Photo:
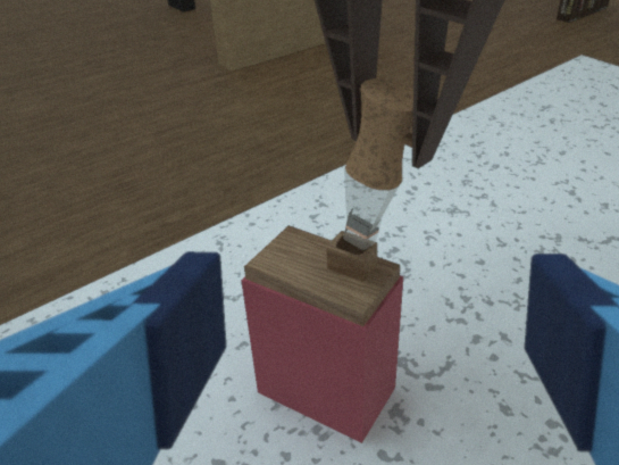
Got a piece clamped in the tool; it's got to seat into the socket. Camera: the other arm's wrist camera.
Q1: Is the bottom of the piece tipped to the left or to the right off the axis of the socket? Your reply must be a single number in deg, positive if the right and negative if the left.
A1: -9
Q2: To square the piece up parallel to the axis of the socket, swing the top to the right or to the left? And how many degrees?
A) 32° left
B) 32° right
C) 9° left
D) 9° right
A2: C
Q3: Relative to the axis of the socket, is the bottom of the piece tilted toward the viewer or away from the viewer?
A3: away
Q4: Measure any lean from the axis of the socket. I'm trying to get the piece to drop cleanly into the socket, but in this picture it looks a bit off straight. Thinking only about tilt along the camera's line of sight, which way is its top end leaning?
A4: Toward the camera
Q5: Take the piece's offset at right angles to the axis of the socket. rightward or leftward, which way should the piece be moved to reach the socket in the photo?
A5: leftward
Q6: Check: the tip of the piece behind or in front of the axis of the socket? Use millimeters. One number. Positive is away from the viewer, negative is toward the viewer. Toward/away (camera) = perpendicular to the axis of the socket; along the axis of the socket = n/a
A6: -5.7
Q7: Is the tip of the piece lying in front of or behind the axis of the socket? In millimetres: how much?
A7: 5.7 mm in front
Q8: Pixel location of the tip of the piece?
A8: (358, 239)
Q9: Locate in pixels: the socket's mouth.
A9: (352, 244)
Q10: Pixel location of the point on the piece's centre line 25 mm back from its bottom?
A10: (368, 196)
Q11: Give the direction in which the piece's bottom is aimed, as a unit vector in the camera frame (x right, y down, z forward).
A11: [-0.19, 0.74, 0.64]
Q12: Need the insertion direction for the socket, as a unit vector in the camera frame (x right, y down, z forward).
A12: [-0.03, 0.80, 0.60]
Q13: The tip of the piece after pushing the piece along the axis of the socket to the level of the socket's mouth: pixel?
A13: (357, 252)
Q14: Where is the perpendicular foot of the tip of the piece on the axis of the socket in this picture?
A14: (352, 232)
